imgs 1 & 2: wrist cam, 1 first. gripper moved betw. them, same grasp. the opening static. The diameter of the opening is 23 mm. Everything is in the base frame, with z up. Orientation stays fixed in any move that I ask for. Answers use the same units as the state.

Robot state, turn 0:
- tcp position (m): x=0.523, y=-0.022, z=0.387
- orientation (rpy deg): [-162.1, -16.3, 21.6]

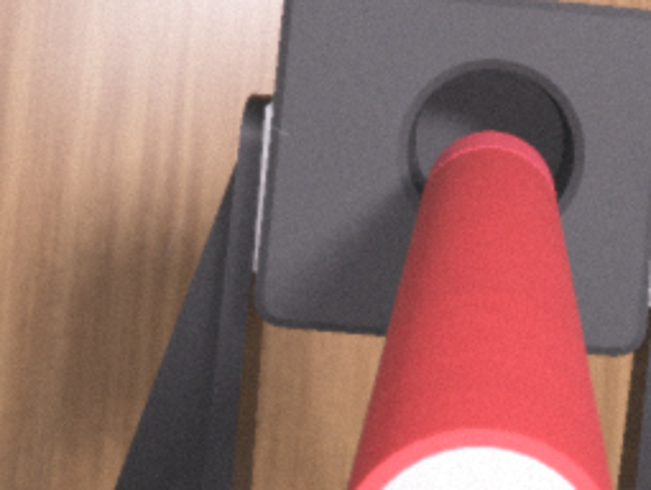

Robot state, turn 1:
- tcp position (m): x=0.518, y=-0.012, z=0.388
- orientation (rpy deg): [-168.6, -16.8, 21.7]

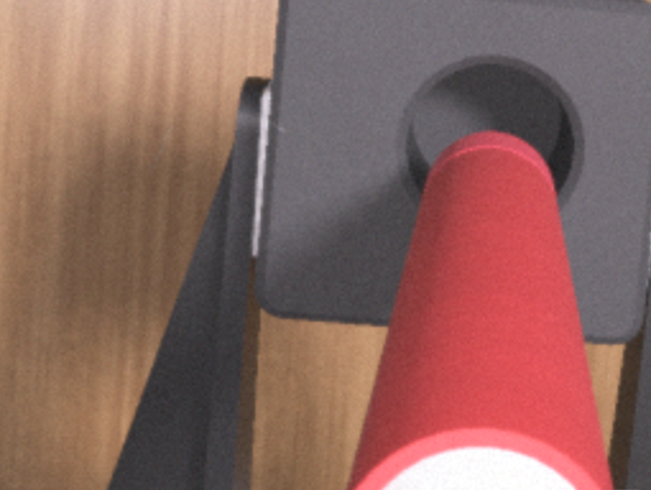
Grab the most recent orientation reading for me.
[-168.6, -16.8, 21.7]
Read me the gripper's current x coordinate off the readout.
0.518 m
